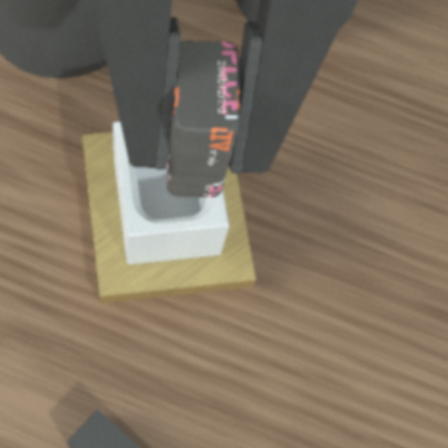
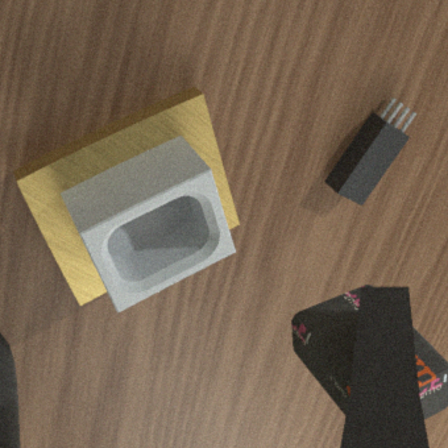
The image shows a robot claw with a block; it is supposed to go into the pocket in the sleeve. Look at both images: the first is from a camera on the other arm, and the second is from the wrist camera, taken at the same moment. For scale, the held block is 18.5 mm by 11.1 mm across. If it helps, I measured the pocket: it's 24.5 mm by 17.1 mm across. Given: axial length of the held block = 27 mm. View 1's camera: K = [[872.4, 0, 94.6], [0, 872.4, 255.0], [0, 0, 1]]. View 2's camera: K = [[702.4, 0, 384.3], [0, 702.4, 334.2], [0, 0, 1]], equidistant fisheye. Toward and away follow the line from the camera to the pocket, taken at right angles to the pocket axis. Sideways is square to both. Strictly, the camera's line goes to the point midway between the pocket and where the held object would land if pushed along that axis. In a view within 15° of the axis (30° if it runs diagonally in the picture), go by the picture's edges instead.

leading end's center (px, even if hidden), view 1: (194, 157)
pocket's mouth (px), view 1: (169, 172)
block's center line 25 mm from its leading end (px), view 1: (206, 91)
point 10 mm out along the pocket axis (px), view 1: (171, 154)
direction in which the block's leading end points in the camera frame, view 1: [0.02, 0.36, 0.93]
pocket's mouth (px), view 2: (162, 243)
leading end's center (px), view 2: (332, 317)
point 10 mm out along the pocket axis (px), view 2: (177, 266)
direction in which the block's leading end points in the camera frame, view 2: [-0.56, -0.59, 0.58]
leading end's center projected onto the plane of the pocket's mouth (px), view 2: (235, 207)
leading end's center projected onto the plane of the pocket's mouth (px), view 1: (180, 241)
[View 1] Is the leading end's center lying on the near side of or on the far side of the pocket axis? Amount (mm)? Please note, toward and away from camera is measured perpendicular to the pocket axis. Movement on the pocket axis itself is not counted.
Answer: near side, 19.1 mm
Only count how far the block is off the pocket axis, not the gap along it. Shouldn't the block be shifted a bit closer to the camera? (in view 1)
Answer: No
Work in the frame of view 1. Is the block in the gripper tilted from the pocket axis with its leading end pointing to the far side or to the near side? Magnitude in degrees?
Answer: 0 degrees
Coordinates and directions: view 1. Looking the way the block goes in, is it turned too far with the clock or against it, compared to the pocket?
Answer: With it
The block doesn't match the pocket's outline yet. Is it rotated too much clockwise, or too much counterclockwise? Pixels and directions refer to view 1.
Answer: It's rotated too much clockwise.
